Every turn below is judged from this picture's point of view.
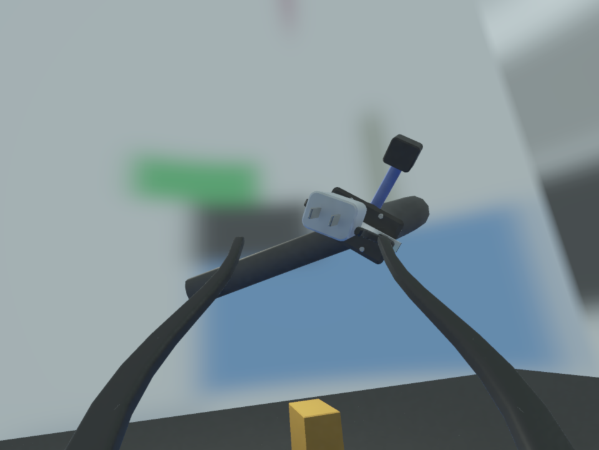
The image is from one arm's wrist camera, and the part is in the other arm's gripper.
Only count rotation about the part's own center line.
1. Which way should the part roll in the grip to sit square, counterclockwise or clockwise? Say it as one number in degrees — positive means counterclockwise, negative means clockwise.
-9
